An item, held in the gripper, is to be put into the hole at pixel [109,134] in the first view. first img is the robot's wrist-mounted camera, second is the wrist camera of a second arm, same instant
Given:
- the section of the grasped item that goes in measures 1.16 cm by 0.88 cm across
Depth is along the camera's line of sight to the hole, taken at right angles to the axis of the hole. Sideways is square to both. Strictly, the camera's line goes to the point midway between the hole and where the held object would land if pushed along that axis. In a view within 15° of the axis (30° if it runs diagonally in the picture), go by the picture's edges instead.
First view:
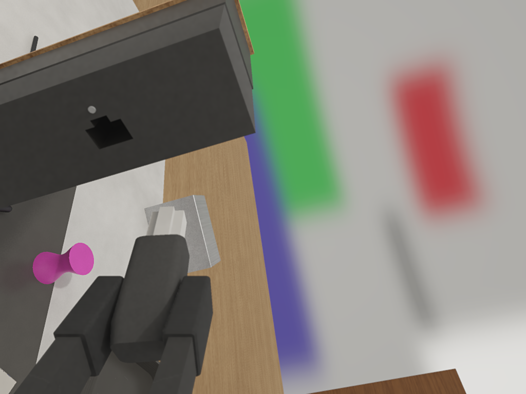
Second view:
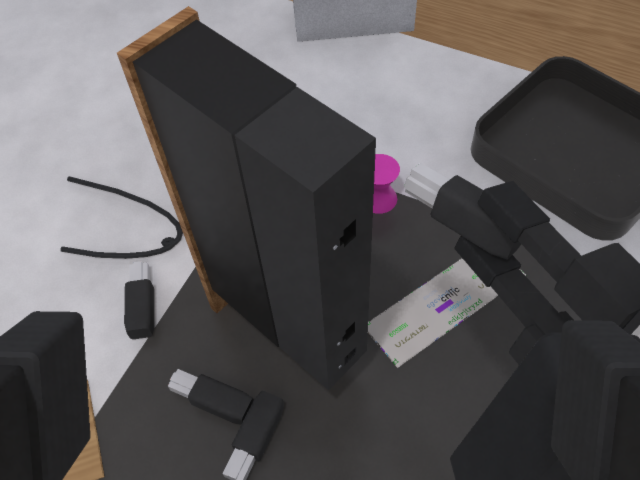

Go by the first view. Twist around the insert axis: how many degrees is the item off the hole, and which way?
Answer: 17°, clockwise
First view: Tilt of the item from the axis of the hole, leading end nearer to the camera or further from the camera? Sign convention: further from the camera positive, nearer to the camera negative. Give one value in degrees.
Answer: -1
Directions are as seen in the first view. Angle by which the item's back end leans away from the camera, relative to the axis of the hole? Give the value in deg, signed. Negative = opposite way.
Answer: 1
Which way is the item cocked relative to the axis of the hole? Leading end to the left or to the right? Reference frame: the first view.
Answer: left
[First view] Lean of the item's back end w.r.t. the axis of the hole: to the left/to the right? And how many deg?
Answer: right, 2°
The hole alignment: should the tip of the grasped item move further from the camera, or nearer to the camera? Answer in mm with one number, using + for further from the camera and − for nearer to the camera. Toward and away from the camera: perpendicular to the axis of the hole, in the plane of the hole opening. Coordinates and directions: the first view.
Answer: -24
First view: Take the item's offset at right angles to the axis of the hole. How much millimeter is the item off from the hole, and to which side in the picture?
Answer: 28 mm to the right
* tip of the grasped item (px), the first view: (169, 216)
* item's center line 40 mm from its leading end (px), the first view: (149, 317)
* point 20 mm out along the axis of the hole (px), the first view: (84, 171)
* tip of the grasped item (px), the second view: (412, 177)
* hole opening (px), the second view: (349, 233)
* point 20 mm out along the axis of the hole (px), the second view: (389, 262)
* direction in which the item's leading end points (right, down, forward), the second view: [-0.76, -0.52, 0.39]
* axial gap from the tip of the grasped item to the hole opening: 2 mm
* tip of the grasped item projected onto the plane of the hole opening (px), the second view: (409, 175)
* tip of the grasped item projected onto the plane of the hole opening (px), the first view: (170, 213)
